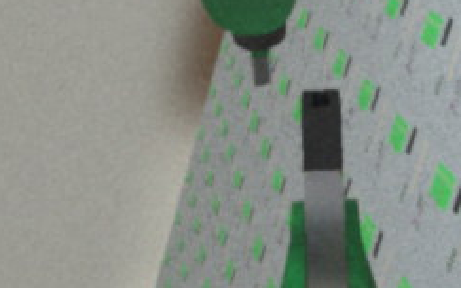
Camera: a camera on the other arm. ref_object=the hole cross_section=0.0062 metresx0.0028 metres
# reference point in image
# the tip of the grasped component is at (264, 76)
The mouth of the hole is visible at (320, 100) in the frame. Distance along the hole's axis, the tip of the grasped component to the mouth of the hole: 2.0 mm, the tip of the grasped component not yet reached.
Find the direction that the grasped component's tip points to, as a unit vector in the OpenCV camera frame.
[0.04, 0.88, 0.48]
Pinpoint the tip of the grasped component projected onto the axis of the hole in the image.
(320, 88)
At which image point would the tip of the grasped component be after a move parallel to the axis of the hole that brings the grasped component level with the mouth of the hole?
(264, 88)
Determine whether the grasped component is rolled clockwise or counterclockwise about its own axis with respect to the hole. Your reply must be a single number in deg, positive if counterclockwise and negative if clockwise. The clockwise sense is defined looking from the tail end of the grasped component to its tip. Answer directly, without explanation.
-2
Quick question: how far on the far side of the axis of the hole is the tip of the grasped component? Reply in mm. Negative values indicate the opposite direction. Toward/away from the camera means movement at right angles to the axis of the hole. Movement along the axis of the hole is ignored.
6.2
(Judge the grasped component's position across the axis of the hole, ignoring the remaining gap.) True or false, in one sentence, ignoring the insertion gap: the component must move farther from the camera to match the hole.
False, it must not move farther from the camera.
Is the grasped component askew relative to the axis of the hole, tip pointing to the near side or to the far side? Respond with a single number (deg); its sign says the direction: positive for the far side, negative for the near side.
14
